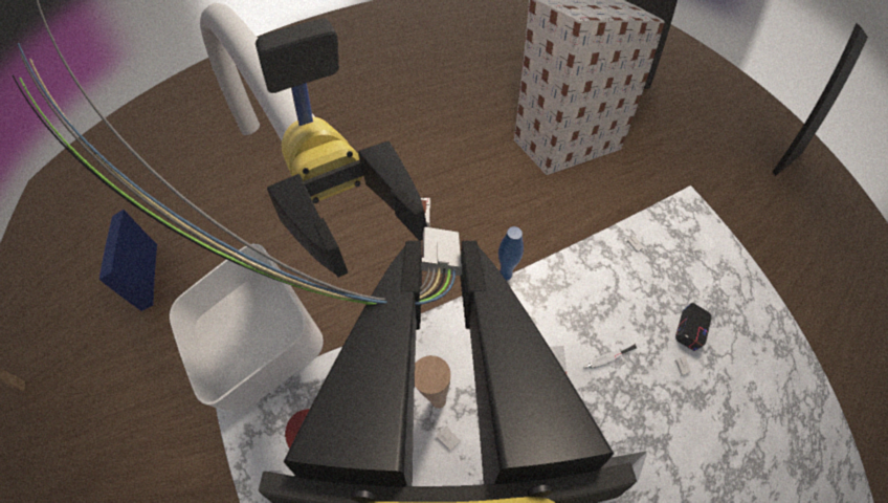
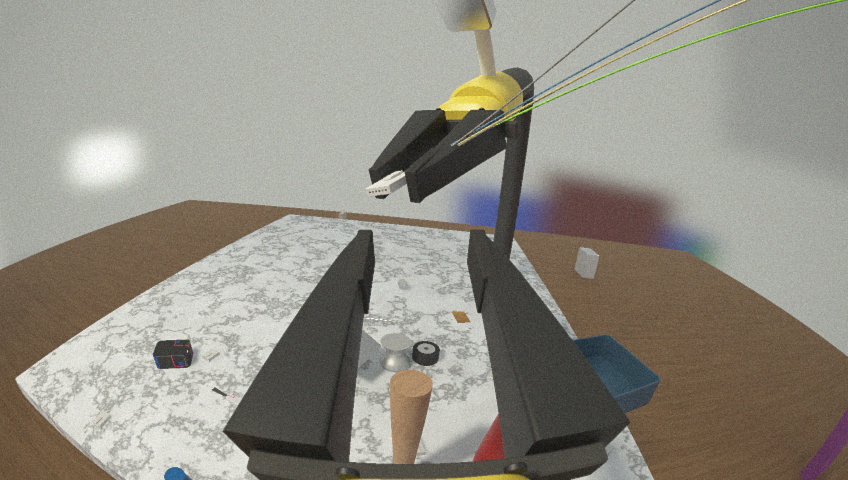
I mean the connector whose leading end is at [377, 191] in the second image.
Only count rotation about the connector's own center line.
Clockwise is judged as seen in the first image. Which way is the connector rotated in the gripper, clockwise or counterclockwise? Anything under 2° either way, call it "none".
Clockwise
